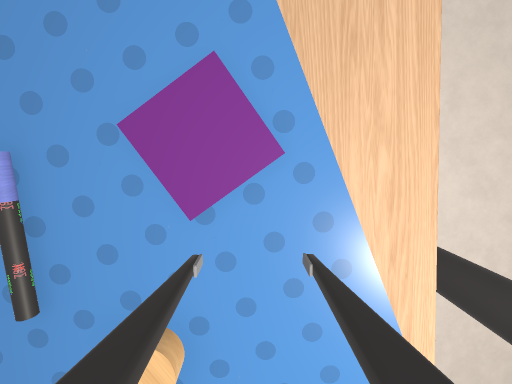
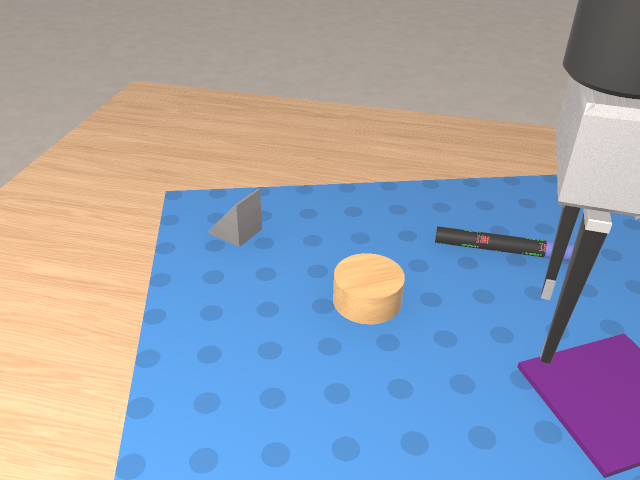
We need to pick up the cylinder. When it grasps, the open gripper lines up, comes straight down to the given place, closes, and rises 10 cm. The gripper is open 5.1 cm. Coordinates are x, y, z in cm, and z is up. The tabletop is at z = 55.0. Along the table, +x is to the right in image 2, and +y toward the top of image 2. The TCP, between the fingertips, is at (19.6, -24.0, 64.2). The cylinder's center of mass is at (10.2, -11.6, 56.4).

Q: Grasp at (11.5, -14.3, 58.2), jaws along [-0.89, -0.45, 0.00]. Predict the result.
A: The fingers miss it, and close on air.
